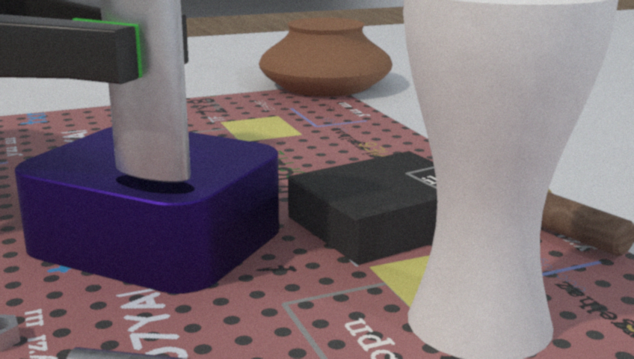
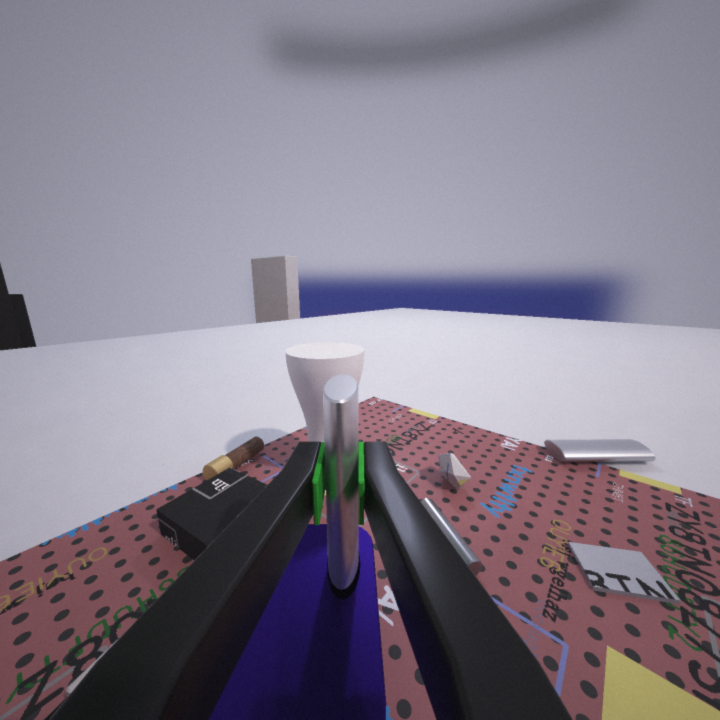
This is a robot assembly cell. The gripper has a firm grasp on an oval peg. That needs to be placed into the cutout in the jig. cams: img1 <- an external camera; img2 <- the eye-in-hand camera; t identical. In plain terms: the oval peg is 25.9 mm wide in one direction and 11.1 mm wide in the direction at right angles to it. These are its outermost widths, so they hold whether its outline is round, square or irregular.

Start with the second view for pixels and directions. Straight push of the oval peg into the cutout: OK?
Yes. It's lined up and straight, so guide it straight in.
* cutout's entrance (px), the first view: (154, 183)
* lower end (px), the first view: (152, 173)
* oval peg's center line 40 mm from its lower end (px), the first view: (142, 36)
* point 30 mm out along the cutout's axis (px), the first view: (147, 84)
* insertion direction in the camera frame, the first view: [0.00, 0.94, 0.35]
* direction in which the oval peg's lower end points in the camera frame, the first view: [0.00, 0.94, 0.35]
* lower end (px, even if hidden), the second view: (343, 556)
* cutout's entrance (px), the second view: (343, 563)
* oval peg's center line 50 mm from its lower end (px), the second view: (341, 431)
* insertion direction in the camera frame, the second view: [0.00, 0.97, 0.24]
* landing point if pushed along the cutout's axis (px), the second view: (343, 563)
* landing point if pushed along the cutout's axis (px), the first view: (153, 183)
